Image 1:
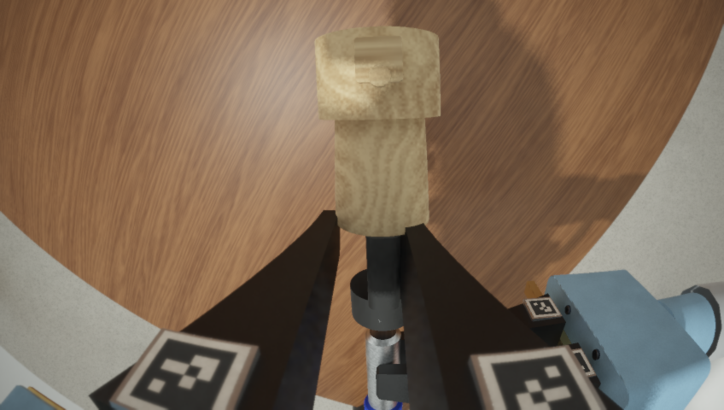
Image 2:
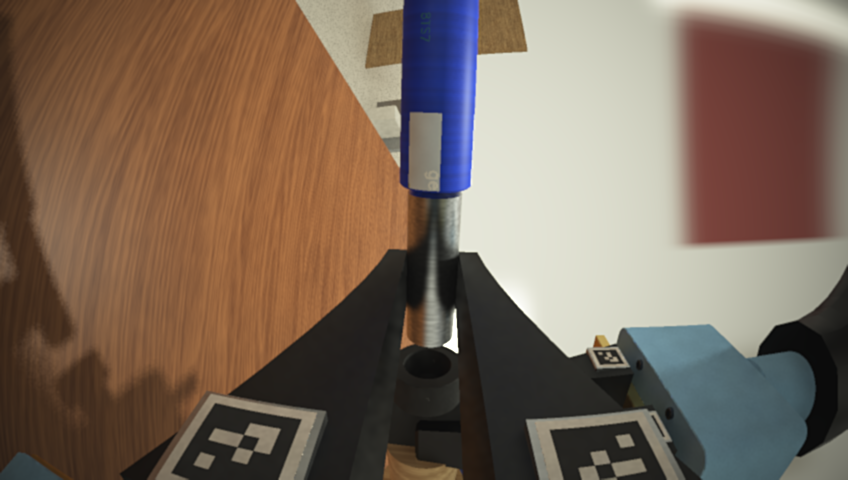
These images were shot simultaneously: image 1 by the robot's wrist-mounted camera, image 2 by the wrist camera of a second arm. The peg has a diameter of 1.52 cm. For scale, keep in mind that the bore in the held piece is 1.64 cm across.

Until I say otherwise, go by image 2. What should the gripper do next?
It's lined up and straight, so slide it straight on.
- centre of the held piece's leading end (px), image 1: (383, 310)
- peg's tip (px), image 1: (382, 330)
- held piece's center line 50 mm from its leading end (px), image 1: (381, 190)
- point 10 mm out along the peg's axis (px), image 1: (382, 312)
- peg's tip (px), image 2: (429, 338)
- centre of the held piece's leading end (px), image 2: (427, 363)
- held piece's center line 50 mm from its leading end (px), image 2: (423, 451)
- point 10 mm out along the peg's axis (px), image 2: (428, 361)
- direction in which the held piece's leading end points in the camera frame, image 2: [0.03, -0.94, -0.35]
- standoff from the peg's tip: 10.6 mm
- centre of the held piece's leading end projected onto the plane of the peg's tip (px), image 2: (428, 338)
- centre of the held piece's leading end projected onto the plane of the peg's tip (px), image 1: (383, 330)
